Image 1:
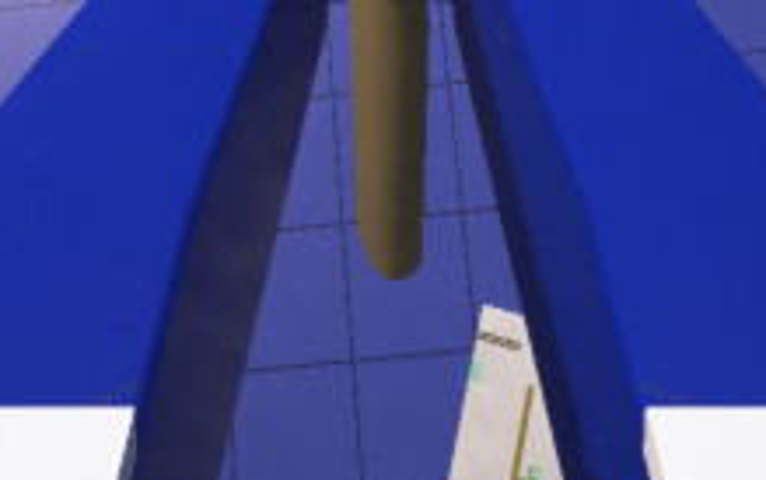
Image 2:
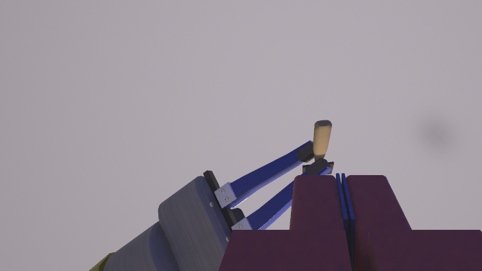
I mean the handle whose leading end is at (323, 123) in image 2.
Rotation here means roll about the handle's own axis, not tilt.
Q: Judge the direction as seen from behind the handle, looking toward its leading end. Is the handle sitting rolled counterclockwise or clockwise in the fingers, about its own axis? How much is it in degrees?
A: Counterclockwise, 23.3 degrees
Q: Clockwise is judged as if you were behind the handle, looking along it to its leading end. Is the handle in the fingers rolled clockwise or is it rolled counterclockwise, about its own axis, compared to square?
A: Counterclockwise
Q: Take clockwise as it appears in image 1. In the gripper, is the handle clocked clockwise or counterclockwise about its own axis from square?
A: Counterclockwise
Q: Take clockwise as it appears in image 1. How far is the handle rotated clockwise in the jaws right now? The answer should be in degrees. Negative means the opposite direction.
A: -23.3
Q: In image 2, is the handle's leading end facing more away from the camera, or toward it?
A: Toward
